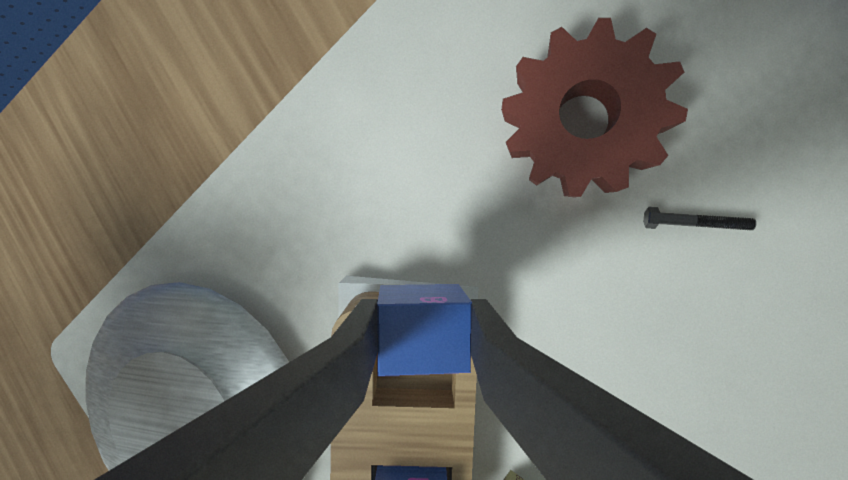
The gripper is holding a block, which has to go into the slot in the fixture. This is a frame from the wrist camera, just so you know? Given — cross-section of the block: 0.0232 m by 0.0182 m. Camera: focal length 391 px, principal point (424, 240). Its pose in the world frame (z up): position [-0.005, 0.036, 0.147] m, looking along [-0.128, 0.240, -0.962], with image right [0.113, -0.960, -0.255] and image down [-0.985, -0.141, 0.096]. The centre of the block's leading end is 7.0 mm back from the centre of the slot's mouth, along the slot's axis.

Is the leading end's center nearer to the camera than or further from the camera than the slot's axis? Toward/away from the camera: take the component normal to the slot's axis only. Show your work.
Leading end at (419, 313), slot at (414, 375)
Gap along the axis ≈ 7.0 mm
Pushed straight in, it lands at (419, 307)
Its miss has a component of 67.7 px nearer to the camera
Scale that way ≈ 3.02 px/mm
Offset = 67.7 / 3.02 = 22.4 mm
So: Nearer
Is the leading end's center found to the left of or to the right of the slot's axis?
Right
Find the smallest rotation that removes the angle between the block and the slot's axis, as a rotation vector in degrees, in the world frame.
[-4, 0, 0]
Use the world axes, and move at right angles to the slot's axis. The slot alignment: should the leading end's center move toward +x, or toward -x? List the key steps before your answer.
Move to the right ≈ -0.8 mm, along [0.07, -0.96, -0.26]
Move further from the camera ≈ 22.5 mm, along [-1.00, -0.07, 0.00]
x: -0.8 × 0.07 + 22.5 × -1.0 = -22.6 mm
So: -x
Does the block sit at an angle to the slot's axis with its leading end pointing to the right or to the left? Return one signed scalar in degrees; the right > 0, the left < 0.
-4
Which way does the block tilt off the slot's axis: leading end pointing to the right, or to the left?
Left
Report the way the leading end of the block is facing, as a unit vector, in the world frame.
[-0.03, 0.33, -0.95]
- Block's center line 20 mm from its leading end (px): (424, 337)
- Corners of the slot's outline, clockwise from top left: (373, 340), (457, 343), (454, 408), (372, 406)
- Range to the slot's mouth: 13.4 cm
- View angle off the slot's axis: 25°
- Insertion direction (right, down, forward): [0.00, -0.11, 0.99]
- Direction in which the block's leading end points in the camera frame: [-0.07, -0.11, 0.99]
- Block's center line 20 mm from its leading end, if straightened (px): (418, 337)
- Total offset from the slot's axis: 22.5 mm
